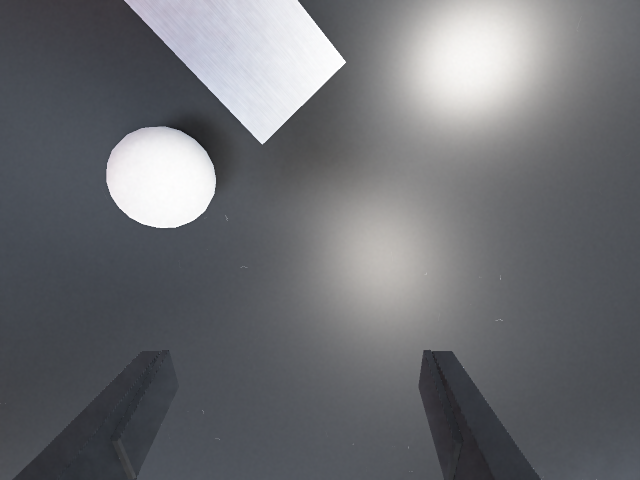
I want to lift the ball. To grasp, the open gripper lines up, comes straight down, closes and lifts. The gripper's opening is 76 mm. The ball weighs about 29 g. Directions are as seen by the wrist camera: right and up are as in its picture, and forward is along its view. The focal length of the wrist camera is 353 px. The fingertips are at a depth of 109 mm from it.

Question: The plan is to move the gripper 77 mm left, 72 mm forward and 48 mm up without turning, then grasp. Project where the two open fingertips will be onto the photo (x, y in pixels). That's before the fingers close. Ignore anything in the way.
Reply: (83, 224) and (229, 223)

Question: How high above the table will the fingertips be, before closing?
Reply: 13 mm

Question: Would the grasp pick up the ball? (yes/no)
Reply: no

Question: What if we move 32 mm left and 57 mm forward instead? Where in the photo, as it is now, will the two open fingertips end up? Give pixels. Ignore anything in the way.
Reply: (157, 324) and (317, 323)

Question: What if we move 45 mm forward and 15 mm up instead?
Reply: (217, 295) and (390, 294)

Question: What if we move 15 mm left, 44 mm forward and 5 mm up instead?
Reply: (181, 318) and (355, 318)

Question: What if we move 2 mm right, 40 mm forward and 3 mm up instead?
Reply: (218, 326) and (397, 326)

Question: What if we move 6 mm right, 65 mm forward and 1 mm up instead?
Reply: (240, 319) and (395, 318)

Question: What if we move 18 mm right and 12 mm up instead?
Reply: (232, 329) and (479, 329)

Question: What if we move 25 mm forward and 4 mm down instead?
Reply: (201, 356) and (401, 356)

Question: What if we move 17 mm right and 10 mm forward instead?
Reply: (236, 357) and (463, 357)
